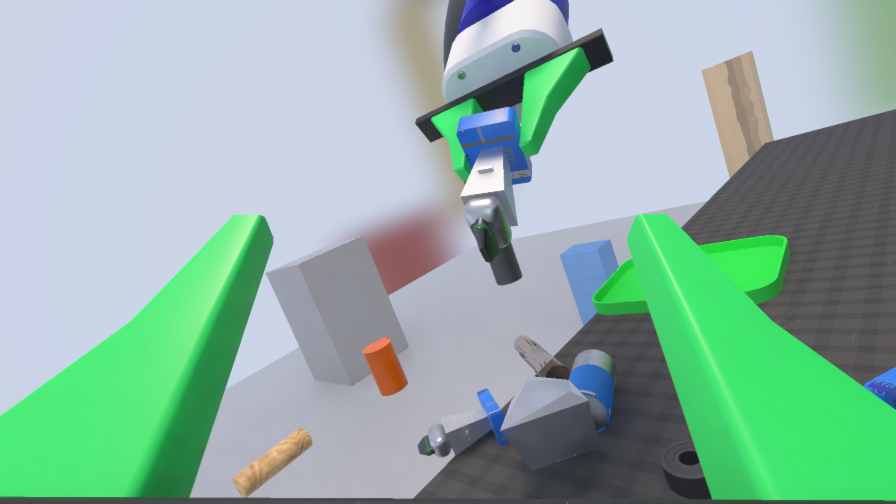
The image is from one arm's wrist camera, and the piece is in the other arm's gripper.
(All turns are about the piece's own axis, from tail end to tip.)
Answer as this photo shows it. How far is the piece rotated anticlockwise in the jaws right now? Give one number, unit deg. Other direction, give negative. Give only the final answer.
-14

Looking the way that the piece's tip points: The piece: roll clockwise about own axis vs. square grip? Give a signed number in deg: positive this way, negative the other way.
-14

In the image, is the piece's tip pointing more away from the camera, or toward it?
toward
